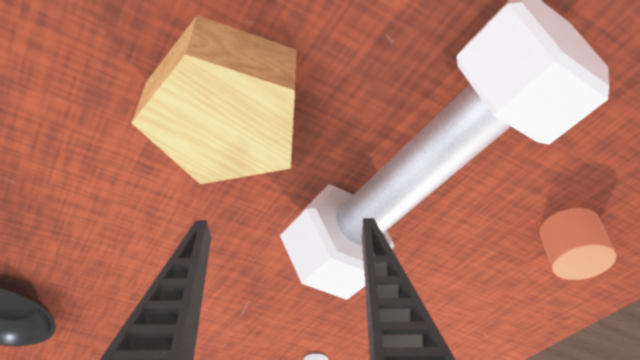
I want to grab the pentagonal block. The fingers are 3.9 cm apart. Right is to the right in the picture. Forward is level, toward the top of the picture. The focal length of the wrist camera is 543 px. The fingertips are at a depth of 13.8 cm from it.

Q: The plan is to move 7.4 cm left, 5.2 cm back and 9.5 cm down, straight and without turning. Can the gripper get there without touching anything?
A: No.

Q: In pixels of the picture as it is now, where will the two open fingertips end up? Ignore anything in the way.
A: (88, 134) and (175, 133)

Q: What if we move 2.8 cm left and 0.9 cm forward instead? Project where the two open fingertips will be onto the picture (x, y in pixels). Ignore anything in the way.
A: (89, 205) and (250, 203)

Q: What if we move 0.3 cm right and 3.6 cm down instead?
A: (234, 135) and (364, 133)
